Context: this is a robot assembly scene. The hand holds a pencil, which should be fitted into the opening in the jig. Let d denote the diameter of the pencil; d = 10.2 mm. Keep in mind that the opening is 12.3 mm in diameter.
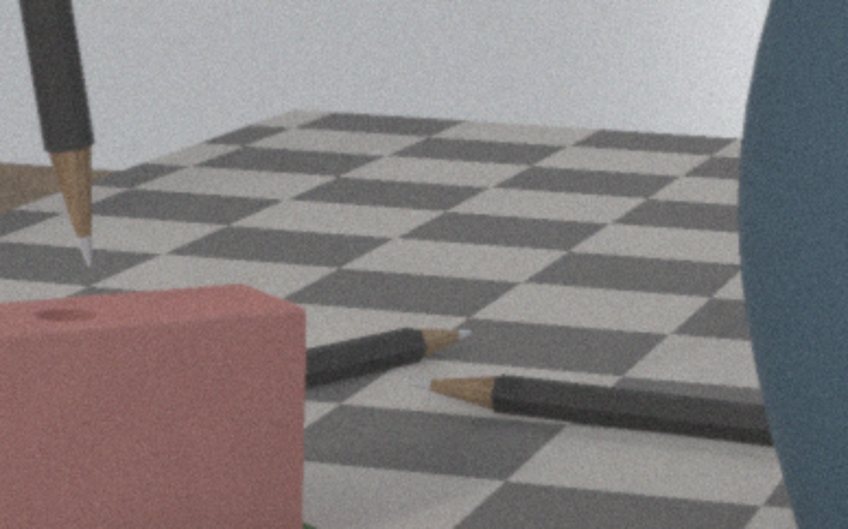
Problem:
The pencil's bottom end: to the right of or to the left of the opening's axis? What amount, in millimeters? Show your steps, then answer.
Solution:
Bottom at [89, 265], opening at [66, 315]
Gap along the axis ≈ 10.1 mm
Pushed straight in, it lands at [89, 314]
Its miss has a component of 22.8 px right
Scale that way ≈ 5.09 px/mm
Offset = 22.8 / 5.09 = 4.5 mm
=> 4.5 mm right
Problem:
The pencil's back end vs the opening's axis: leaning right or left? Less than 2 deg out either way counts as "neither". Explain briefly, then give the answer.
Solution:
Bottom at [89, 265]
50 mm back along its center line: [47, 17]
If it were straight, that would be at [91, 13]
The difference has a component of 43.7 px left
At about 5.18 px/mm, that's 43.7 / 5.18 = 8.4 mm
Its back end leans asin(8.4 / 50) = 10° that way, so its bottom points right
=> left
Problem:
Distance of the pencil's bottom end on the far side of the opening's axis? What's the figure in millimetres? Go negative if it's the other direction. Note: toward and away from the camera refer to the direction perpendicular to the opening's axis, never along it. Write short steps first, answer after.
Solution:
Bottom at [89, 265], opening at [66, 315]
Gap along the axis ≈ 10.1 mm
Pushed straight in, it lands at [89, 314]
Its miss has a component of 0.1 px to the far side
Scale that way ≈ 1.0 px/mm
Offset = 0.1 / 1.0 = 0.1 mm
=> 0.1
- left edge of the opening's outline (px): [35, 314]
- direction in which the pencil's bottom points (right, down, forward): [0.13, 0.97, 0.21]
